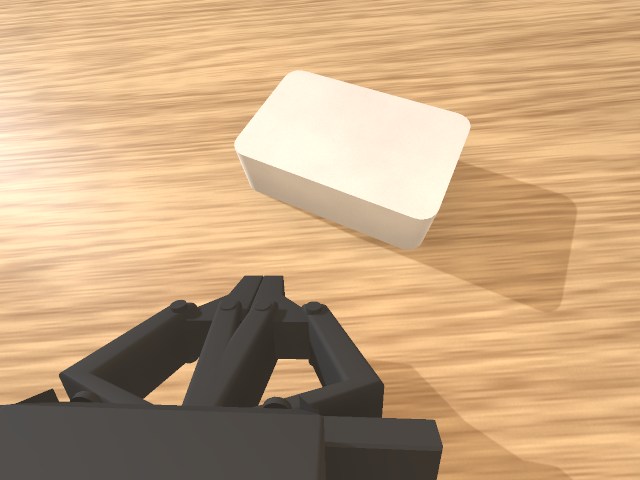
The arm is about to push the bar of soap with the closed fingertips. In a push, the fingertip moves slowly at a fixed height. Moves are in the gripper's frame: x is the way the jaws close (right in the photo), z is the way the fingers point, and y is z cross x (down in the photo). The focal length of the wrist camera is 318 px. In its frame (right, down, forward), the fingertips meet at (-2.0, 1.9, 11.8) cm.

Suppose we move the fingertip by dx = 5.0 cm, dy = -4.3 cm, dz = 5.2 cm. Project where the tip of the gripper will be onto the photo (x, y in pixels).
(388, 149)

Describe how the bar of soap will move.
It slides, and turns counterclockwise by about 35° (seen from above).

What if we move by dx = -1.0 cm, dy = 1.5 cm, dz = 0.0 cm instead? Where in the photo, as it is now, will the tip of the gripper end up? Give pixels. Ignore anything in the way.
(243, 323)
